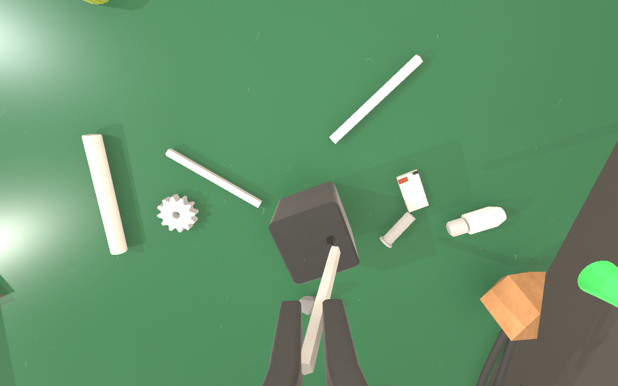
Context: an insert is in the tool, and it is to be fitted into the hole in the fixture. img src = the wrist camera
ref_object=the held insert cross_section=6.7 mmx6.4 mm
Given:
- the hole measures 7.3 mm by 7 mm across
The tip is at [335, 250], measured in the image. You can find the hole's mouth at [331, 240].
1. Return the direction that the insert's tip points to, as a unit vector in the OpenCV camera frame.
[0.21, -0.36, 0.91]
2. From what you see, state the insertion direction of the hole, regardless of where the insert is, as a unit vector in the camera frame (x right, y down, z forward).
[0.02, -0.32, 0.95]
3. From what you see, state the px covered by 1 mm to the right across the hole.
1.5
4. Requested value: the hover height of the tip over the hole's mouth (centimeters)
1.13
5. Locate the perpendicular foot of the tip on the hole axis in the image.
[332, 249]
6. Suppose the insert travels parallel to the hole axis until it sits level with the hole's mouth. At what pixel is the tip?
[334, 241]
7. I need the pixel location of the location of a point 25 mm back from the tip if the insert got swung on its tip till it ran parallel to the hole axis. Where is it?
[337, 274]
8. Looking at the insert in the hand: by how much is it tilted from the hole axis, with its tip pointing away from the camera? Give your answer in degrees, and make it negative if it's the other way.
-2
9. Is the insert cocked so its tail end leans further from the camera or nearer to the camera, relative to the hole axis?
Further
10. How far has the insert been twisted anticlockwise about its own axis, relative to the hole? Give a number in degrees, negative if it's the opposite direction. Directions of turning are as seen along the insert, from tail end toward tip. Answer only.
-20
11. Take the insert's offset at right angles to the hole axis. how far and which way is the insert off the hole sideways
1.5 mm right
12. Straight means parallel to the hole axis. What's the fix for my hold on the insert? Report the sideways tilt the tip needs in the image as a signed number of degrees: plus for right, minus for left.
-12°
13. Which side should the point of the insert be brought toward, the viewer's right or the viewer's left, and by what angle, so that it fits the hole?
The viewer's left, 12°
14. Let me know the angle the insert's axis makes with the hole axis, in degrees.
12
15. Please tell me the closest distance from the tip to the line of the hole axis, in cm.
0.18
